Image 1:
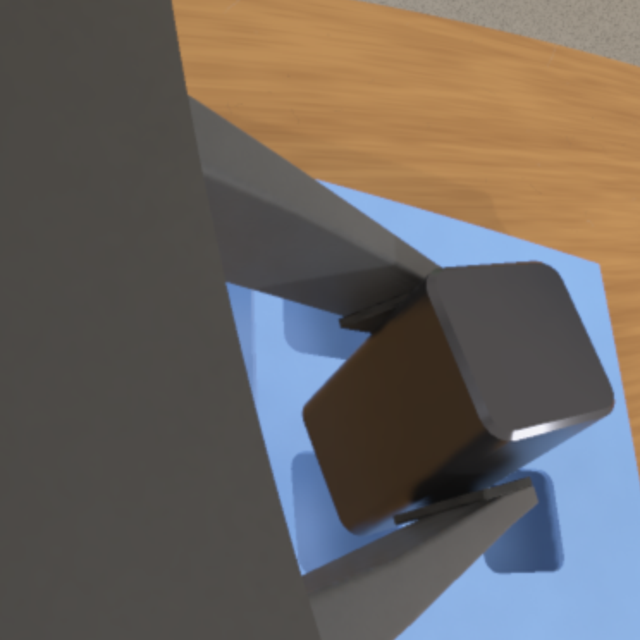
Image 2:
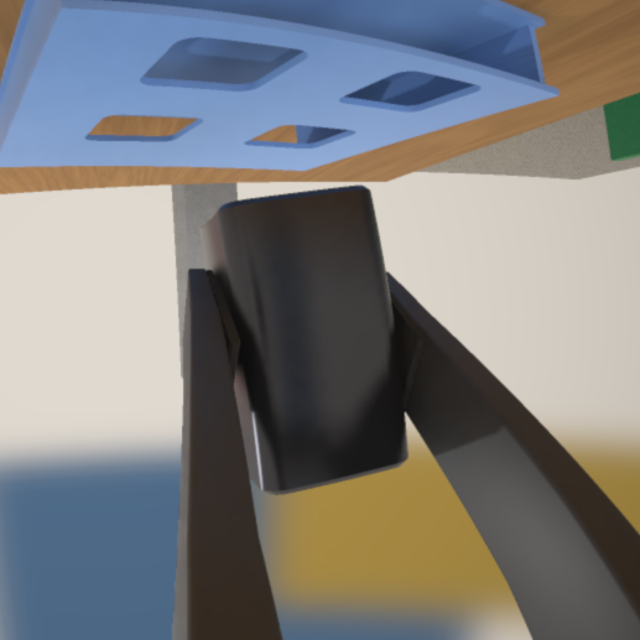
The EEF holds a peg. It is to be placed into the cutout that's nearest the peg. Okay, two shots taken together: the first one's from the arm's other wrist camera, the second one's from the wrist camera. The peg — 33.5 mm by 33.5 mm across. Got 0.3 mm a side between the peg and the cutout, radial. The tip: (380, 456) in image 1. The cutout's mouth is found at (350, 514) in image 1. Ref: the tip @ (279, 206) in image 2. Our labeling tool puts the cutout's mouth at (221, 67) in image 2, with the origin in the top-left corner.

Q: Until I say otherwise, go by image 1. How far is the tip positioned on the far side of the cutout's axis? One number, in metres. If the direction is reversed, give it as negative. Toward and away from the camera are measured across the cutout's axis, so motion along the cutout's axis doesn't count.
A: -0.0097

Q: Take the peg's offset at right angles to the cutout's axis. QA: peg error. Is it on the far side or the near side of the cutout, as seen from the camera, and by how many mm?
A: Near side, 9.7 mm

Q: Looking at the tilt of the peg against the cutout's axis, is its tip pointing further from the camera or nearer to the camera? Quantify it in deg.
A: 3° further

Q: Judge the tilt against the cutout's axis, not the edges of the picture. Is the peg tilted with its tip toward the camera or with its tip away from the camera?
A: It's tilted 3° with its tip away from the camera.

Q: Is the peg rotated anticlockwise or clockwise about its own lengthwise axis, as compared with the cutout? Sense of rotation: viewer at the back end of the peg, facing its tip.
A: anticlockwise

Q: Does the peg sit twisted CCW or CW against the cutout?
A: It sits twisted 15° CCW.
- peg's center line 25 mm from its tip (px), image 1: (435, 413)

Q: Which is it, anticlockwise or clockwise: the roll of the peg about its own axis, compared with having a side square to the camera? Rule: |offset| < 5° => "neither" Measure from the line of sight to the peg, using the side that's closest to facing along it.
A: clockwise
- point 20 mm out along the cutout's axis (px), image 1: (390, 497)
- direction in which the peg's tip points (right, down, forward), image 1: [-0.56, 0.40, 0.73]
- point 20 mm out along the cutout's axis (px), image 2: (228, 145)

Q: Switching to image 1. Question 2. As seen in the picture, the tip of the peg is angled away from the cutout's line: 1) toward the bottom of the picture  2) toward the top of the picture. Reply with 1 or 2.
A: 1

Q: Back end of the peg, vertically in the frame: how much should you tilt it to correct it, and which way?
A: 7°, down
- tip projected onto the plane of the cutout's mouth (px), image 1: (306, 493)
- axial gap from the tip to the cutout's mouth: 0.0363 m
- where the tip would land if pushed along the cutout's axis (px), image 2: (265, 52)
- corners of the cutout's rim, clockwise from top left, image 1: (289, 449), (395, 458), (408, 575), (299, 577)

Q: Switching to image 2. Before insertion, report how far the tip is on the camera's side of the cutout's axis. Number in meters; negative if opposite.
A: 0.0087

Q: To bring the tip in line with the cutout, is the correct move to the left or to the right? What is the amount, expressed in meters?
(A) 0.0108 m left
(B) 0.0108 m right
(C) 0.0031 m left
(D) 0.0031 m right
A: A
